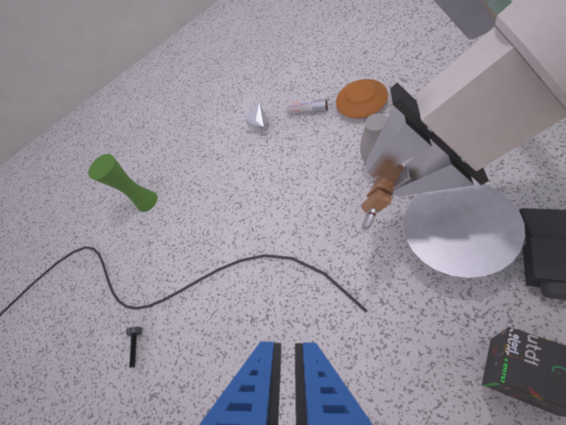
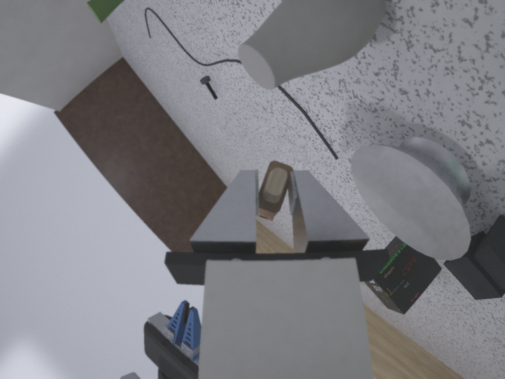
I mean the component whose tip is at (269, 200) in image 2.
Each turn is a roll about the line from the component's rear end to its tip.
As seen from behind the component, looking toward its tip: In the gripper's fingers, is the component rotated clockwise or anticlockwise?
Clockwise
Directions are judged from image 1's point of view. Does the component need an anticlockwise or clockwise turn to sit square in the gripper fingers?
Clockwise
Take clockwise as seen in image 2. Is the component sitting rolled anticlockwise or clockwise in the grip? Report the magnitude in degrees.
Clockwise, 20°
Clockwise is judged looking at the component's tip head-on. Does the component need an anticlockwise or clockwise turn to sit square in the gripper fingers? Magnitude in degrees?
Clockwise, 20°
